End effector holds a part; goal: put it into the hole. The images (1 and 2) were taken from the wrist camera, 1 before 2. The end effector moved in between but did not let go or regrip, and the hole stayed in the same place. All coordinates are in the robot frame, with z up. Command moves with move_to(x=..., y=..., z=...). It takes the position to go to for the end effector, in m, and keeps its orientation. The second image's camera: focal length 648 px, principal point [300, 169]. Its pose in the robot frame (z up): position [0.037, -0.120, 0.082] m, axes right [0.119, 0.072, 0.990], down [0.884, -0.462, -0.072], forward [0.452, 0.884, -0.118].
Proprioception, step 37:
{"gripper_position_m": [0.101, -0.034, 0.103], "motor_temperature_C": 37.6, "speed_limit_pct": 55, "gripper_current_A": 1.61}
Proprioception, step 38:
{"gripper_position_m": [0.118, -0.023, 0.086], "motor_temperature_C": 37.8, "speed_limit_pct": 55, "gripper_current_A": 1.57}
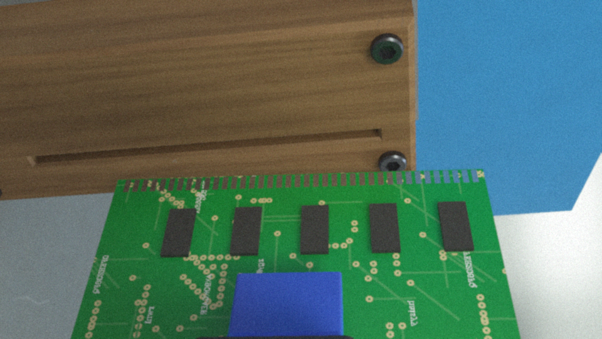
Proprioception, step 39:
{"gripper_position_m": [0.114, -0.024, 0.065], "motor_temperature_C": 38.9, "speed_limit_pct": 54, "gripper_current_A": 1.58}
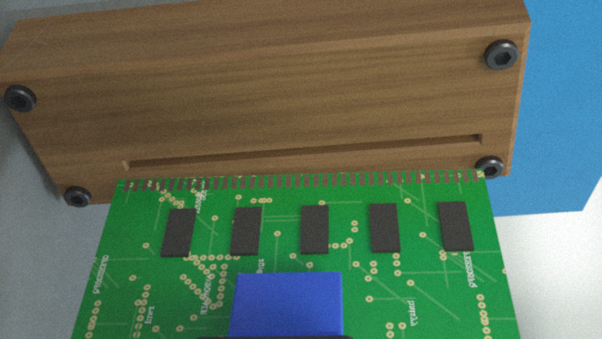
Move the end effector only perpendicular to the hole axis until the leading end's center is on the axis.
move_to(x=0.114, y=-0.024, z=0.065)

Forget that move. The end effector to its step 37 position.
move_to(x=0.101, y=-0.034, z=0.103)
